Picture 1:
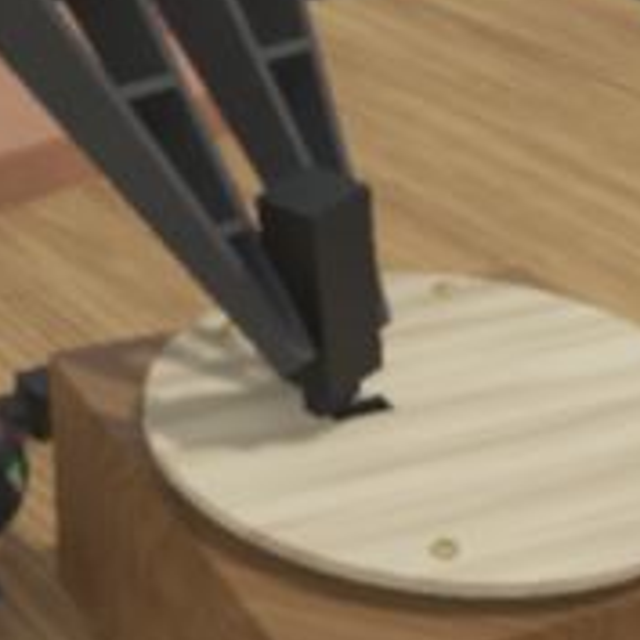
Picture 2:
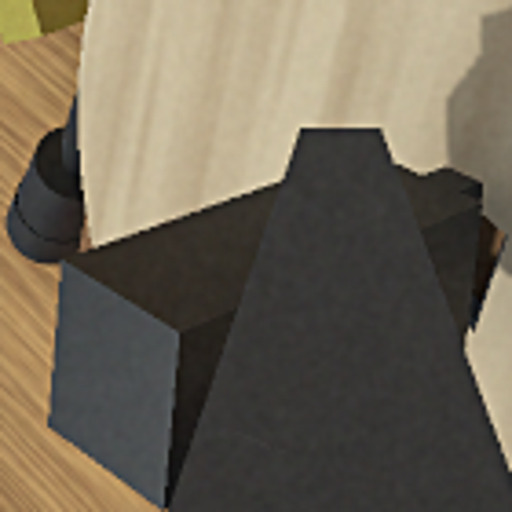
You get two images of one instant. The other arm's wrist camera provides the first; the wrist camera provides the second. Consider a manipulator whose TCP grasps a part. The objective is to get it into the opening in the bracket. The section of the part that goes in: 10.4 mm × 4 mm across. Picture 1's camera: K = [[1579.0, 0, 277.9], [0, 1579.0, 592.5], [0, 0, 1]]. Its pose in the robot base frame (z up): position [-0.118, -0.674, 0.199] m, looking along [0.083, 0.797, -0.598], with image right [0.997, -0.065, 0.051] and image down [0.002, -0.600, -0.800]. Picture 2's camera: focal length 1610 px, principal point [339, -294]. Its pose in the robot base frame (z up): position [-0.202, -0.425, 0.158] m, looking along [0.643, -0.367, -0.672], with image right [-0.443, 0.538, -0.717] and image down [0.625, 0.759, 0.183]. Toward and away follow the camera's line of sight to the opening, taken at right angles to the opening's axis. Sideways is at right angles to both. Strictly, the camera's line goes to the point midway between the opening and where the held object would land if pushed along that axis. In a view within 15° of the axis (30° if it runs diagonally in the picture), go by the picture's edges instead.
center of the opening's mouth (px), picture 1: [358, 407]
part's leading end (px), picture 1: [333, 403]
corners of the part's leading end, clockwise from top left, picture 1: [305, 412], [345, 386], [361, 394], [321, 420]
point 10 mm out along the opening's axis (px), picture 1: [363, 356]
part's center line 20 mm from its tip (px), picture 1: [323, 302]
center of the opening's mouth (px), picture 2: [466, 263]
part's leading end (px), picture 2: [460, 227]
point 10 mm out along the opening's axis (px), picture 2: [390, 311]
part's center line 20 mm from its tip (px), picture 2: [306, 295]
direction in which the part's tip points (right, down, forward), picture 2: [0.67, -0.03, 0.74]
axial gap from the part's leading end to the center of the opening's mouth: 2.3 mm
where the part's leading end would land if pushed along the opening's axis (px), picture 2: [477, 217]
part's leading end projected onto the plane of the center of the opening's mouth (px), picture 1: [332, 414]
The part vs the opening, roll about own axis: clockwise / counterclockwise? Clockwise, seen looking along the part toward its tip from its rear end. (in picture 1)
counterclockwise
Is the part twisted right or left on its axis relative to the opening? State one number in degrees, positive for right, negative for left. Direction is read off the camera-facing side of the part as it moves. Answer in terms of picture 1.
18
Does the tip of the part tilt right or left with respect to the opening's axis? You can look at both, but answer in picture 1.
right
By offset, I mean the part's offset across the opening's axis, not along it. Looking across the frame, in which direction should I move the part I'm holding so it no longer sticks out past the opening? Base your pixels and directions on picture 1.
To the right.
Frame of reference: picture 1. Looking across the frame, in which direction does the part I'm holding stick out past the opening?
To the left.
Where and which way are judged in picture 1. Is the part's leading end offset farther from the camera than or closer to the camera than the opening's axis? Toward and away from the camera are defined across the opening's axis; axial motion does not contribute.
closer
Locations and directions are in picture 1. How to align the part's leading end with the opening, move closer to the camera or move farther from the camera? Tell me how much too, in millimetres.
3.2 mm farther
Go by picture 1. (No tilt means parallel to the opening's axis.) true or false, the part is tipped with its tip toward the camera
false
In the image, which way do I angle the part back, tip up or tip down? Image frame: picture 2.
Tip up
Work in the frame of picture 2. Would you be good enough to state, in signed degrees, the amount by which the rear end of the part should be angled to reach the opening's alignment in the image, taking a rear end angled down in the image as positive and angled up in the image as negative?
+4°
